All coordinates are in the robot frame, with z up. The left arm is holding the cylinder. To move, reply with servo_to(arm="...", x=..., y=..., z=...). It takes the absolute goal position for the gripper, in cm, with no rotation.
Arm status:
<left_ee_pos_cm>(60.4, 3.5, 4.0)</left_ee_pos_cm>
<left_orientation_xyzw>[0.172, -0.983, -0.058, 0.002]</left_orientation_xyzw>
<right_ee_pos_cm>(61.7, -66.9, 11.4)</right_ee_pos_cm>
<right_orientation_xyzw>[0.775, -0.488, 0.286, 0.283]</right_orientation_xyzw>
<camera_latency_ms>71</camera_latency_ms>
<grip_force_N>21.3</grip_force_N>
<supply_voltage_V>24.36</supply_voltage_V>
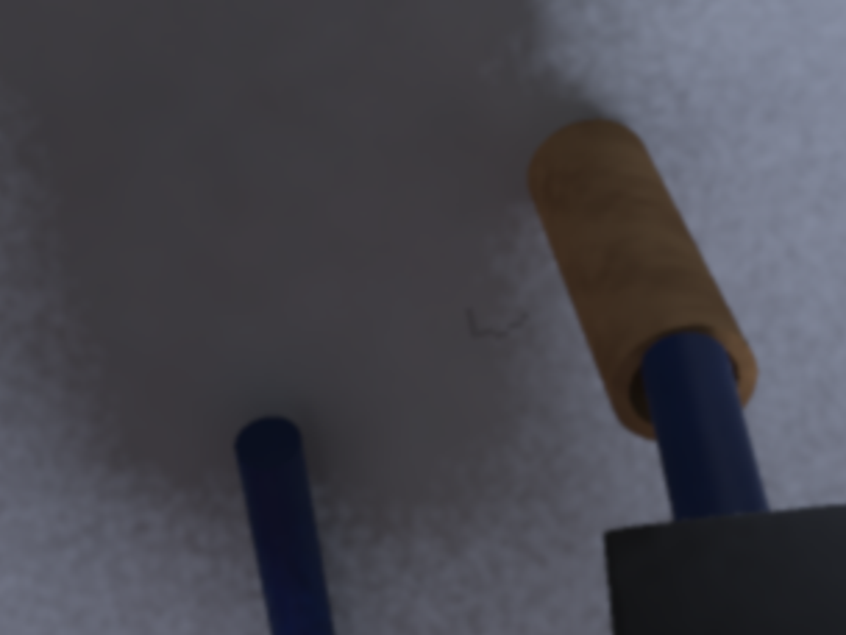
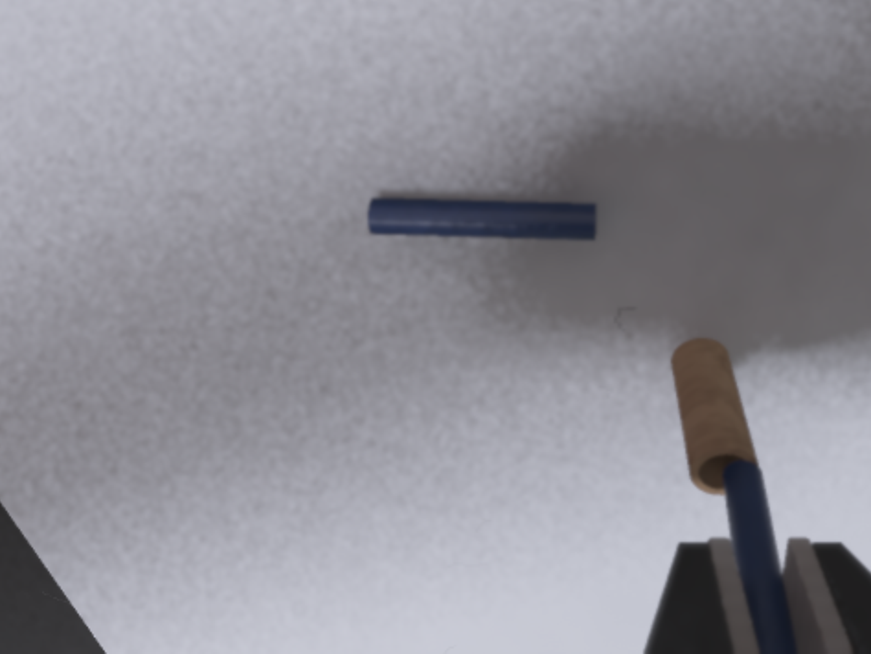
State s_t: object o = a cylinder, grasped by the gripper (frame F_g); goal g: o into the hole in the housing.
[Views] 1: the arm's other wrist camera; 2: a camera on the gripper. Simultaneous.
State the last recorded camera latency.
71 ms
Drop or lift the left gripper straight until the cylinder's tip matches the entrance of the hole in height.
servo_to(arm="left", x=60.4, y=3.5, z=3.9)
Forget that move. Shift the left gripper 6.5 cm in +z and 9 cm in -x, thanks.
servo_to(arm="left", x=51.4, y=3.5, z=10.5)
